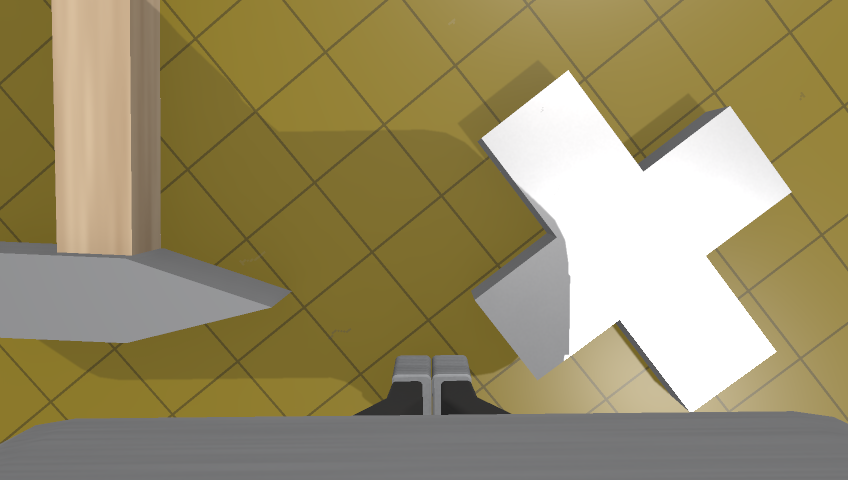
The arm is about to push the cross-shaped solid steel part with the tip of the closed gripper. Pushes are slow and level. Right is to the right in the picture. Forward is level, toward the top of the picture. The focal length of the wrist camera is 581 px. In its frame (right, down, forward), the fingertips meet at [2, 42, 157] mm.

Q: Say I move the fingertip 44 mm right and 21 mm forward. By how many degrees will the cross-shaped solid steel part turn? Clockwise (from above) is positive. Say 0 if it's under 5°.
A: -16

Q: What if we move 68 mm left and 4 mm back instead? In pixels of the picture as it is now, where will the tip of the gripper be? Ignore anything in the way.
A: [182, 409]

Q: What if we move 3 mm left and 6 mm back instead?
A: [422, 416]

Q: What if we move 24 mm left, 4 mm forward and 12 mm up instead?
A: [336, 397]
